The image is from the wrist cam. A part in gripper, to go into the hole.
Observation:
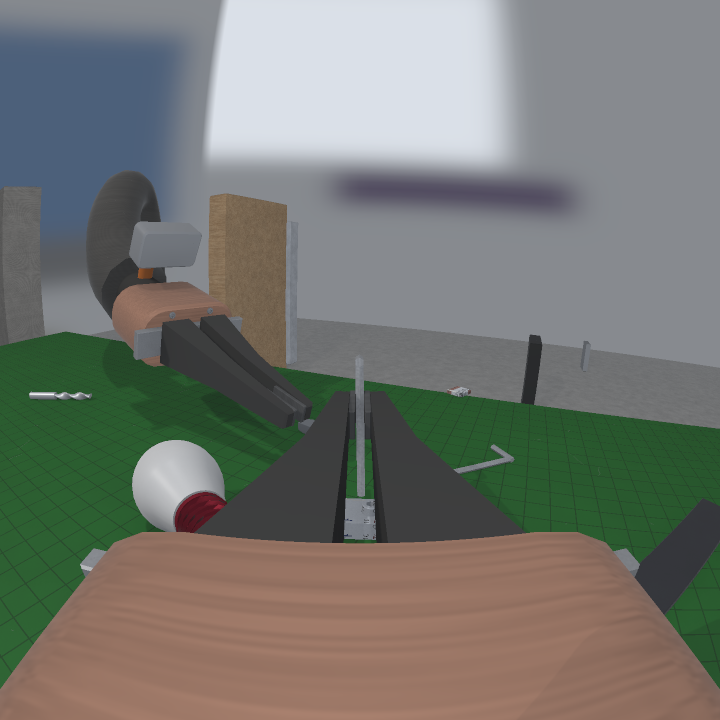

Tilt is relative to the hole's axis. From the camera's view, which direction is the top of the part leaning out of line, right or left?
Left
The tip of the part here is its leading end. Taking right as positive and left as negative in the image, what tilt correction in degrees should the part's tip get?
-3°
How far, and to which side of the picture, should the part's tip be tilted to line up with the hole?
3° to the left
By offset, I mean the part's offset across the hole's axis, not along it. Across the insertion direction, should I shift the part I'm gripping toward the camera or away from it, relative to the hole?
I should shift it away from the camera.
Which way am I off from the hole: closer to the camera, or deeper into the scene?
Closer to the camera.
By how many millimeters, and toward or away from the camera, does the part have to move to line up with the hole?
11.6 mm away from the camera.
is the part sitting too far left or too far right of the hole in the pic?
too far left
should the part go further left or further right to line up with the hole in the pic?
further right
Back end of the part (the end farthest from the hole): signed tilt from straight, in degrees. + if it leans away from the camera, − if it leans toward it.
10°
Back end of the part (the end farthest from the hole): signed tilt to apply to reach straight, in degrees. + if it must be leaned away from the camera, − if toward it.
-10°
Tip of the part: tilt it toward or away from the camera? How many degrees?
Away, 10°
